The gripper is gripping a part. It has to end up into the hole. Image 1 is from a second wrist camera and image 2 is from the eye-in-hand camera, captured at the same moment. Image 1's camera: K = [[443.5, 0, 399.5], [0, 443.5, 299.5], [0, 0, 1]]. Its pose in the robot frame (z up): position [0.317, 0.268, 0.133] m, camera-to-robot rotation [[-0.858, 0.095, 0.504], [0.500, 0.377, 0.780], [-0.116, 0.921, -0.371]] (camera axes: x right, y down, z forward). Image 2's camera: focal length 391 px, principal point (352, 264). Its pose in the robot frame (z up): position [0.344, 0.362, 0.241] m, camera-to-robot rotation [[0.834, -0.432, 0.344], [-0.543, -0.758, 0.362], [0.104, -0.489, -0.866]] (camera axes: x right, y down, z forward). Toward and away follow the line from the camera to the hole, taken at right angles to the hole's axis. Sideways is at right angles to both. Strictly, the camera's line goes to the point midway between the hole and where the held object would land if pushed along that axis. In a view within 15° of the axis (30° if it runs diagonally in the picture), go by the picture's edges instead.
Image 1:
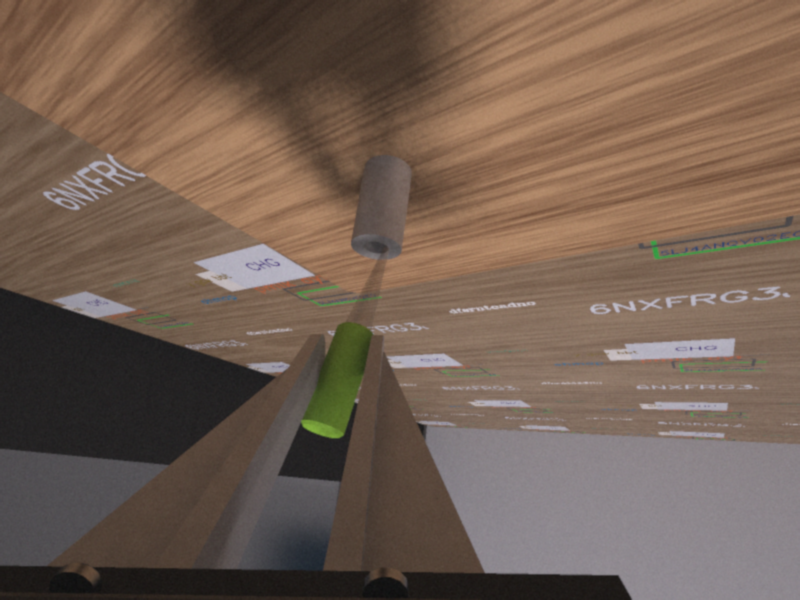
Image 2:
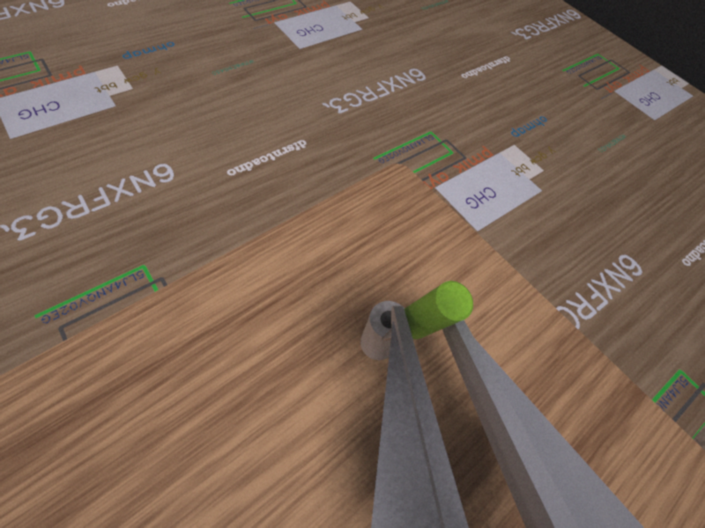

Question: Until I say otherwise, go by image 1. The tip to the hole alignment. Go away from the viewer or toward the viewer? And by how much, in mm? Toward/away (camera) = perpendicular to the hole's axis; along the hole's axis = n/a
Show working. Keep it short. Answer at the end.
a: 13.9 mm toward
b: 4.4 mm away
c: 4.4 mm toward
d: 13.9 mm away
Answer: Image 1: tip at (386, 247), hole at (376, 247)
Image 2: tip at (383, 339), hole at (389, 319)
Let g be the gap along the axis, d the offset away from image 1's camera, and s the offset to the right in image 1
s ≈ 4.4 mm
In image 1 it looks -0.8 mm out along the axis: 0.88 g + 0.47 d - 0.01 s = -0.8
In image 2 it looks -10.5 mm out along the axis: 0.41 g + 0.83 d - 0.38 s = -10.5
Solving: g = 6.5 mm, d = -13.9 mm
Answer: d
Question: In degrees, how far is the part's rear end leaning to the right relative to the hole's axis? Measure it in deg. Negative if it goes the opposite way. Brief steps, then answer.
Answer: Tip at (386, 247)
50 mm back along its center line: (347, 358)
If it were straight, that would be at (369, 368)
The difference has a component of 23.1 px to the left
At about 2.81 px/mm, that's 23.1 / 2.81 = 8.2 mm
Its rear end leans asin(8.2 / 50) = 9° that way, so its tip points to the right
Answer: -9
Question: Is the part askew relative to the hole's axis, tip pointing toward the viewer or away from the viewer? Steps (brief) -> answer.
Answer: If it were straight, the part would be seen about 62° from end-on
It's seen about 55° from end-on
Its rear end leans 62 - 55 = 7° toward the viewer, so its tip points away from the viewer
Answer: away
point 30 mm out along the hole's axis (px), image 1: (366, 311)
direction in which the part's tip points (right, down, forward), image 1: [0.26, -0.83, 0.49]
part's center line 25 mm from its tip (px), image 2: (401, 329)
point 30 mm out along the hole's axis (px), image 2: (401, 297)
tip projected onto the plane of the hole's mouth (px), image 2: (381, 342)
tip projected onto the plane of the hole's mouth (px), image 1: (388, 233)
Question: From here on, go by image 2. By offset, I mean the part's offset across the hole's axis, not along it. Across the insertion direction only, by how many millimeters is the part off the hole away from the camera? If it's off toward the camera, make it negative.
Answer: -14.3 mm
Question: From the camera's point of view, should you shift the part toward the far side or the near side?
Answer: The far side
